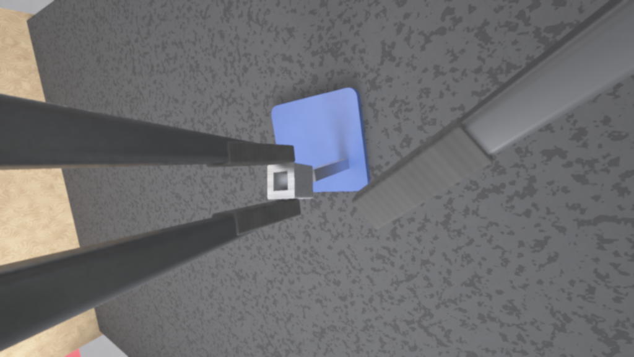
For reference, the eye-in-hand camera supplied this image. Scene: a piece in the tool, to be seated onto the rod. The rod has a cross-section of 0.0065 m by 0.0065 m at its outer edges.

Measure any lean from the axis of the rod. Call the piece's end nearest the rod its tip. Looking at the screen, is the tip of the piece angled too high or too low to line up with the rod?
Too low
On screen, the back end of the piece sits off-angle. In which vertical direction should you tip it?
Down
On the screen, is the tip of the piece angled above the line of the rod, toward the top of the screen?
No
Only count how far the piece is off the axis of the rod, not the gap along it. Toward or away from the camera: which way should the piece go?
Toward the camera
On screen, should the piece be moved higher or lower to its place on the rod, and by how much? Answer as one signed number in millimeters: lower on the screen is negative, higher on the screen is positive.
+1.8 mm
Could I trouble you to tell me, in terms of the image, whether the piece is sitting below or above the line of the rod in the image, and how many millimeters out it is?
Below, 1.8 mm
